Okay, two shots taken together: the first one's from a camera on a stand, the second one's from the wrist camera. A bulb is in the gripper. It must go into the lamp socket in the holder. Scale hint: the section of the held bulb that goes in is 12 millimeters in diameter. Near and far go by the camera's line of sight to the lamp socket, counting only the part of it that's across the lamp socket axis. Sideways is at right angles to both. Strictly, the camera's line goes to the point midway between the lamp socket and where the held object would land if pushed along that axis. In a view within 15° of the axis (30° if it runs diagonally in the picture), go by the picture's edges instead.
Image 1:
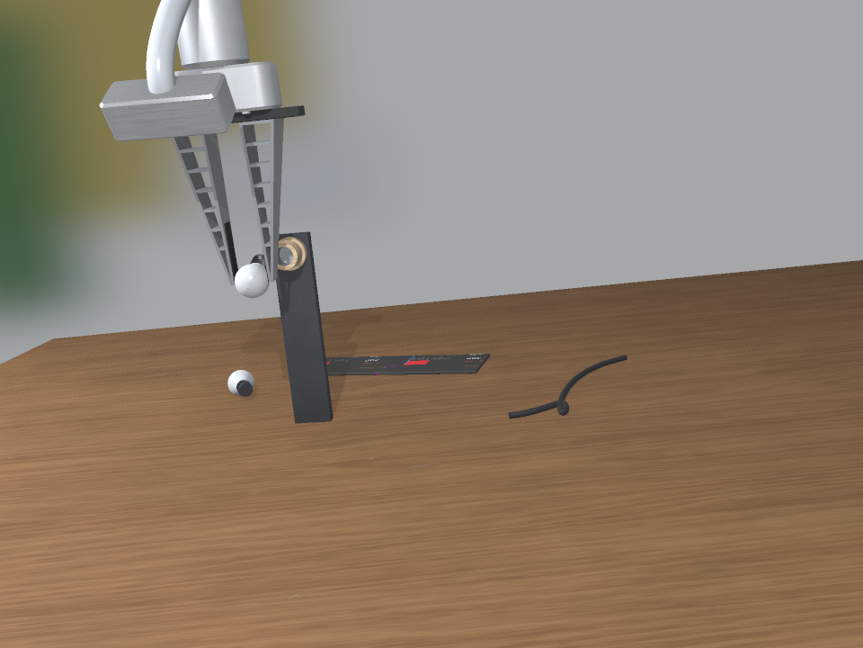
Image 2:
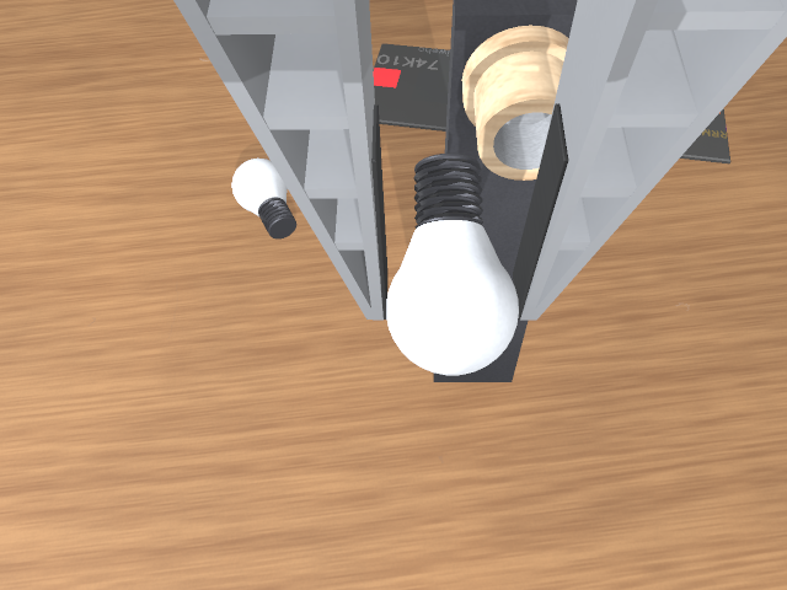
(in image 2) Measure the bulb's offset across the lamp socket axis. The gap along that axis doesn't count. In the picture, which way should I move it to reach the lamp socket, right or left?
right
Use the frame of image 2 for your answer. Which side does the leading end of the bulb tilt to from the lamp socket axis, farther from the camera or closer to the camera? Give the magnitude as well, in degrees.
closer, 22.5°
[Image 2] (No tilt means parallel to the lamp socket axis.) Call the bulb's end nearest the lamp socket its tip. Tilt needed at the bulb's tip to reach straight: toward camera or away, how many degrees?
Away, 22.5°
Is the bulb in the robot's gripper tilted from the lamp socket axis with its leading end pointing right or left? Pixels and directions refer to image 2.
right
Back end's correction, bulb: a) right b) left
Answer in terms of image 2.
a
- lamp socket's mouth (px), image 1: x=283, y=256
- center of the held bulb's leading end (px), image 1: x=261, y=261
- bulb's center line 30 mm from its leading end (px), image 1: x=250, y=284
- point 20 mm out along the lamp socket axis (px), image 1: x=275, y=260
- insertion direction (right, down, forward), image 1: [0.10, -0.21, 0.97]
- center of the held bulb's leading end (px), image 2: x=447, y=166
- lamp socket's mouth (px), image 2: x=531, y=142
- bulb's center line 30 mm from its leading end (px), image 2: x=452, y=334
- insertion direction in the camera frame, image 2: [0.01, -0.82, 0.57]
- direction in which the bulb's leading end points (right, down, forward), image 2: [-0.01, -0.98, 0.22]
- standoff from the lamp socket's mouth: 4.1 mm
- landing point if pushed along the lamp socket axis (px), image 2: x=446, y=149
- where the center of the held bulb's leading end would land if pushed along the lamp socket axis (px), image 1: x=262, y=260
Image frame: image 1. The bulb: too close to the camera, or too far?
Too far
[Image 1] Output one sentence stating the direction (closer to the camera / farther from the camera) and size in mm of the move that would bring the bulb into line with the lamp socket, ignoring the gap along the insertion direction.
Move it 14.7 mm closer to the camera.
